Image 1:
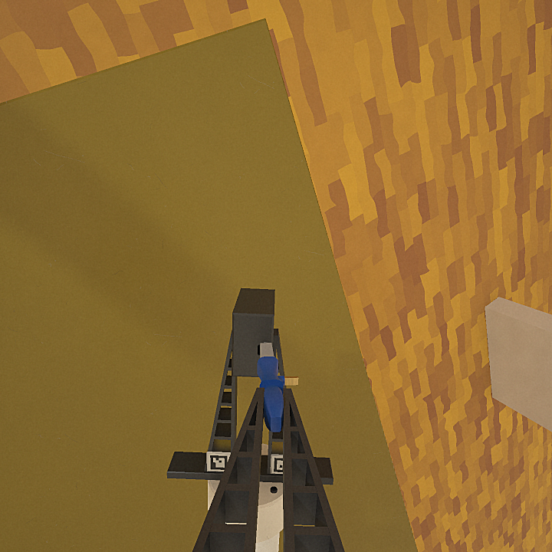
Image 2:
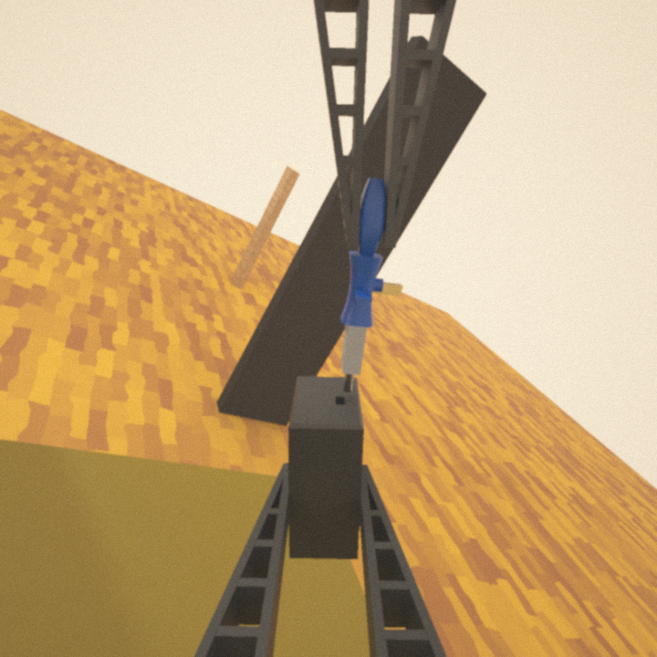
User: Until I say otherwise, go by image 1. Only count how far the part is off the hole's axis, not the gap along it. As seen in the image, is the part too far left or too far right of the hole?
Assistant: Too far right

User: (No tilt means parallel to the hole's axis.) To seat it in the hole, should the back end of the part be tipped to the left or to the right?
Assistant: left

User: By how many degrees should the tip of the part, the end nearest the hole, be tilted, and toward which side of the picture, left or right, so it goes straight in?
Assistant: 5° to the right

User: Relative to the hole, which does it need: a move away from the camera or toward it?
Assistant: away

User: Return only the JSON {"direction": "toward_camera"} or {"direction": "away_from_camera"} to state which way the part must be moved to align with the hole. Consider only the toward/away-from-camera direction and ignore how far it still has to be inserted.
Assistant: {"direction": "away_from_camera"}
